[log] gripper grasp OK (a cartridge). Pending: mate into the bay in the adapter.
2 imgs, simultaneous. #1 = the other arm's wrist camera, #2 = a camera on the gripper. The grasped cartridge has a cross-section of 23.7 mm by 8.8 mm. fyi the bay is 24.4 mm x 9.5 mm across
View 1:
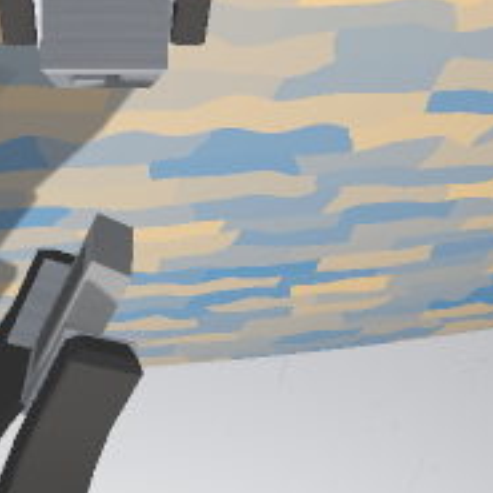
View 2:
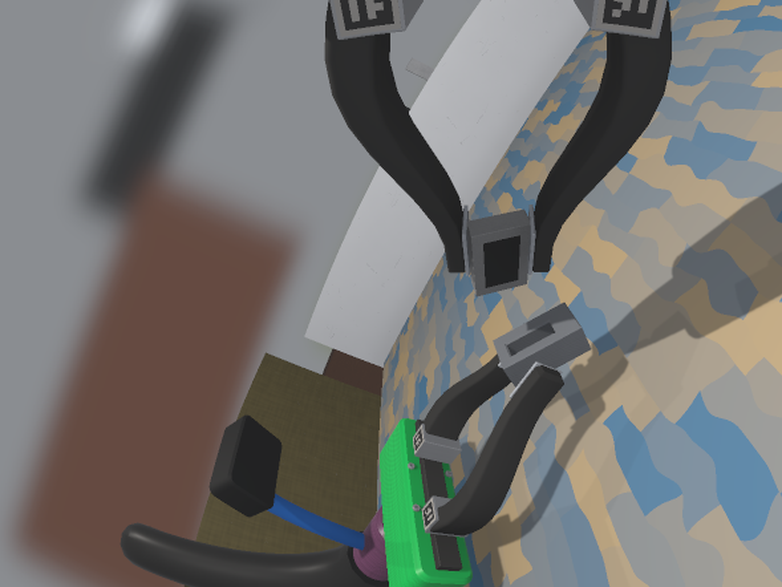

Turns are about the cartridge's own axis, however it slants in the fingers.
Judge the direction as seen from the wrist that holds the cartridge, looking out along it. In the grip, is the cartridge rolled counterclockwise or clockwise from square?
counterclockwise
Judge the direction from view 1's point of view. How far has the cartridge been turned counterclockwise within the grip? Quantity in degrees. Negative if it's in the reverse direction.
-17
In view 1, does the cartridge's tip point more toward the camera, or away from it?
toward
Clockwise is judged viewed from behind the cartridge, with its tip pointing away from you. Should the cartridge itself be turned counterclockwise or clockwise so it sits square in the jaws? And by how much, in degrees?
clockwise, 17°
